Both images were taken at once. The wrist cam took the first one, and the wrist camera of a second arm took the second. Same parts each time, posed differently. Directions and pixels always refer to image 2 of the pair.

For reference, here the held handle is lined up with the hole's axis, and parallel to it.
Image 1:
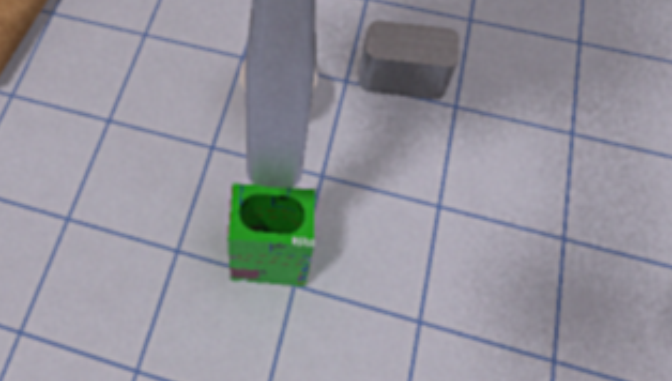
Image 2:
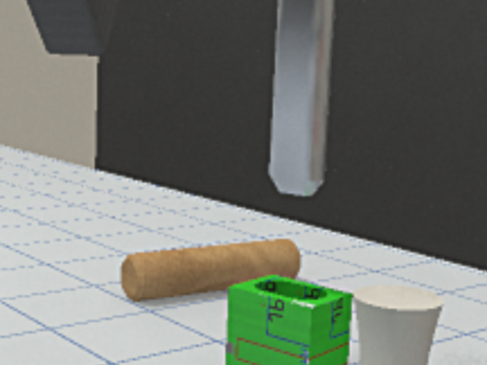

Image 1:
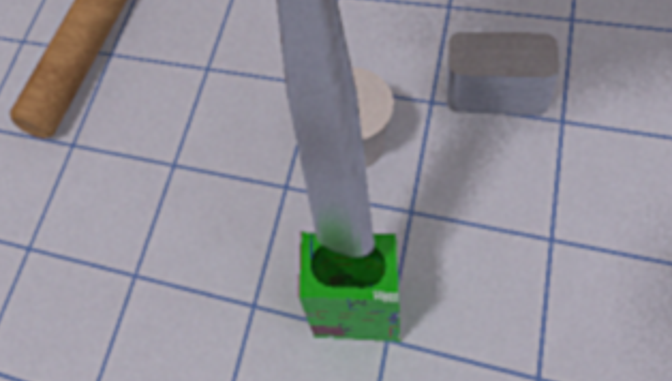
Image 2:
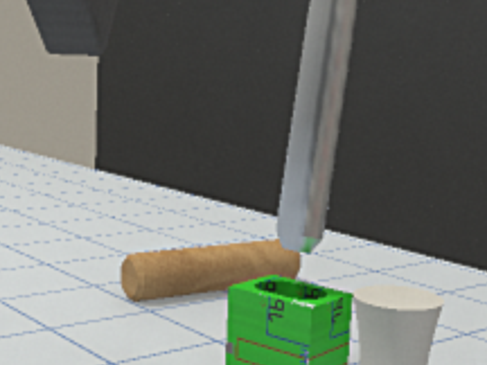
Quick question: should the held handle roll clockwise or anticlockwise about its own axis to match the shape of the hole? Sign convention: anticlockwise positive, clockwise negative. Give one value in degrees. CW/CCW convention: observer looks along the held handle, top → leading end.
19
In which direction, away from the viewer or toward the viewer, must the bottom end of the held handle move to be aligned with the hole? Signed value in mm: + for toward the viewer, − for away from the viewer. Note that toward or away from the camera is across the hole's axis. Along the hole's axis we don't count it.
1
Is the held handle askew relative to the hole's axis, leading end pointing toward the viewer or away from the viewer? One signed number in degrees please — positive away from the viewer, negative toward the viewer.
-9
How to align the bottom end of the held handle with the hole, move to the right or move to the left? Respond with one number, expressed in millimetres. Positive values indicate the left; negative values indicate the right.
1
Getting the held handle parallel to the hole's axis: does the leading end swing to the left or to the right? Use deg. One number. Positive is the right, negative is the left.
5
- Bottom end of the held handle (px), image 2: (296, 250)

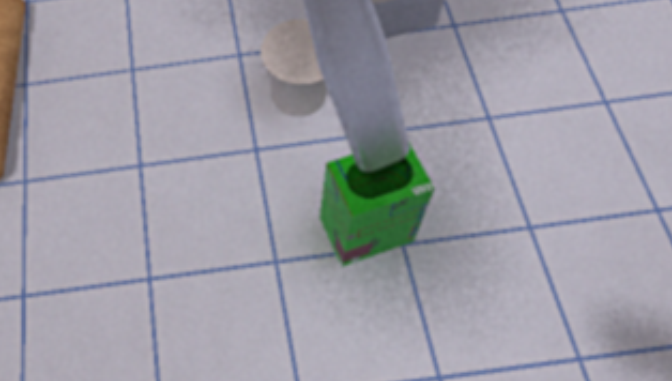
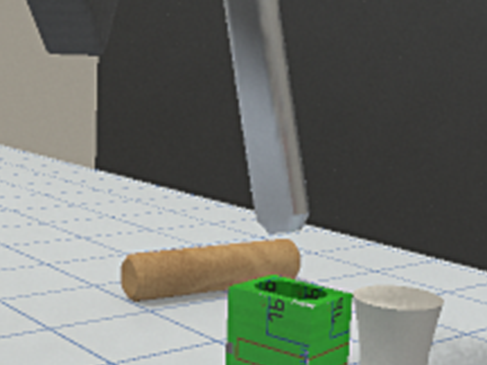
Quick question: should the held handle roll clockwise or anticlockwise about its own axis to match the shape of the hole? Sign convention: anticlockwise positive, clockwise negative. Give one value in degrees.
1
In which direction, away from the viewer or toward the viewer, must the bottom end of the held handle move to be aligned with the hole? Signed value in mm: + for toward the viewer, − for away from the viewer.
-1
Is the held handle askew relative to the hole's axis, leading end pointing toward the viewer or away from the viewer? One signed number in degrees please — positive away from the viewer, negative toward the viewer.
-8
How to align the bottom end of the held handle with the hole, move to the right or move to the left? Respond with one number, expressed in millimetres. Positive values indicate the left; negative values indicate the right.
-2
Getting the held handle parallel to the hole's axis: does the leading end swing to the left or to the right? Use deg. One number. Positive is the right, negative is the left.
-11
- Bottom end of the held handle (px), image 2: (284, 232)
